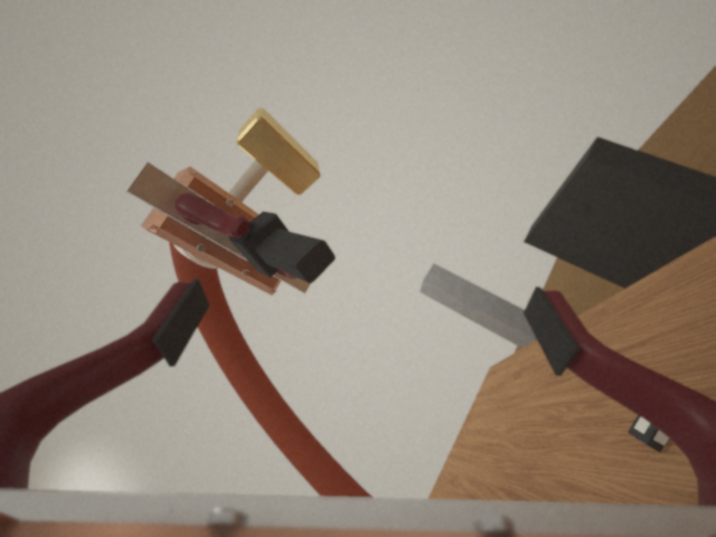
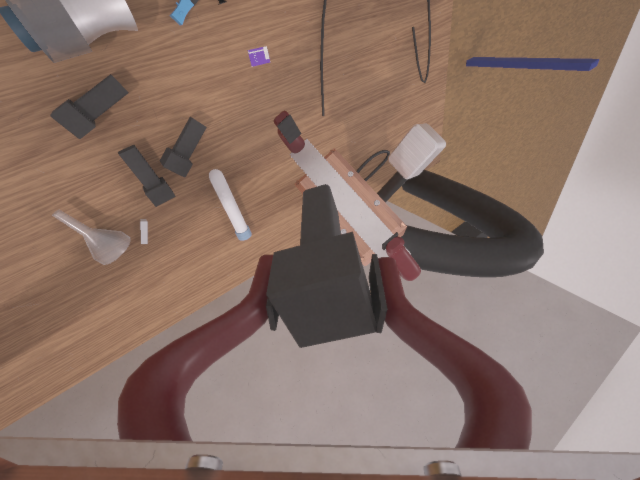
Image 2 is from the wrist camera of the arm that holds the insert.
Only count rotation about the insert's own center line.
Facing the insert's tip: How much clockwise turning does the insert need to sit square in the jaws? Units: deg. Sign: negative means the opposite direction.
-17
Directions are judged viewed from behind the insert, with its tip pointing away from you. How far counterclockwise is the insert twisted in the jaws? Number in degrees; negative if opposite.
17
